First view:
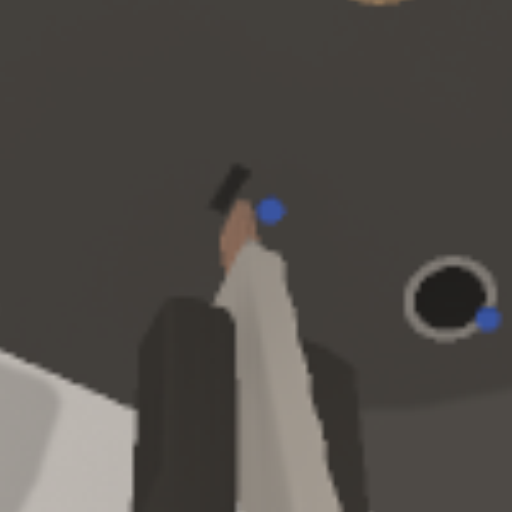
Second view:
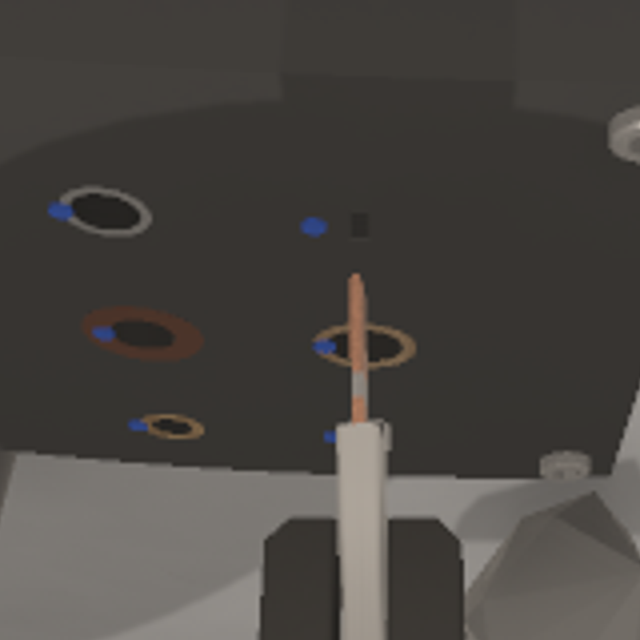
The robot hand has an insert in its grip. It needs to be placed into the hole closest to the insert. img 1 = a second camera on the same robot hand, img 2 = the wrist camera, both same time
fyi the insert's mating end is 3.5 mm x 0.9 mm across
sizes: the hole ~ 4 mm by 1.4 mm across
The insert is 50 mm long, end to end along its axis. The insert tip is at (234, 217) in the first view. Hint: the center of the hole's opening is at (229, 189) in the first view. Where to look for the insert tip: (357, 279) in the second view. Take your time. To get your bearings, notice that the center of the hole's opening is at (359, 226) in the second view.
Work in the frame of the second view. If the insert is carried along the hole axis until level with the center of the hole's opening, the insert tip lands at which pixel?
(359, 225)
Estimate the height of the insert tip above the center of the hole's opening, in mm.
4.8 mm
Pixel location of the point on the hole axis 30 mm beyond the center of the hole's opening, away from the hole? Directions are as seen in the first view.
(266, 389)
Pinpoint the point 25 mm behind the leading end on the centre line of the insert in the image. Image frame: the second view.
(366, 596)
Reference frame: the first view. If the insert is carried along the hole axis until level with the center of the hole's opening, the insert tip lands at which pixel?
(229, 189)
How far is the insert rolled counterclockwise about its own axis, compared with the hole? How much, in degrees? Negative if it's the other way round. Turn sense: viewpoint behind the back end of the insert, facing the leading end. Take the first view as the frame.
5
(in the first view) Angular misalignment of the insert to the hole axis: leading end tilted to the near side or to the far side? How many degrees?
far side, 4 degrees
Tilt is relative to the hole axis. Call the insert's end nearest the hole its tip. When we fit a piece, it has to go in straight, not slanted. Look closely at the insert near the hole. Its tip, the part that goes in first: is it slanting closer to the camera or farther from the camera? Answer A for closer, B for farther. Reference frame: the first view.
B
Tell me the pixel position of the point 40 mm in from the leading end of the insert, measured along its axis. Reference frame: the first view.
(283, 482)
